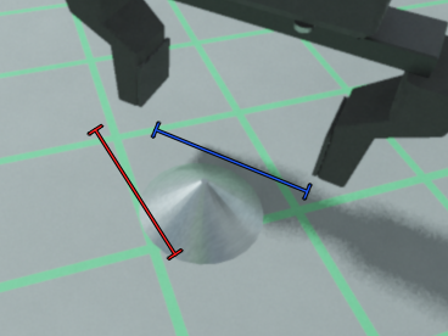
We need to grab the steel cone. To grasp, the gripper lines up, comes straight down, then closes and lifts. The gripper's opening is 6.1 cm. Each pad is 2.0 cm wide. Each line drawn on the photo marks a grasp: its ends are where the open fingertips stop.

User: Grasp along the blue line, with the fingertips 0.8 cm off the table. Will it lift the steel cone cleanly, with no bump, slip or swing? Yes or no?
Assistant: No
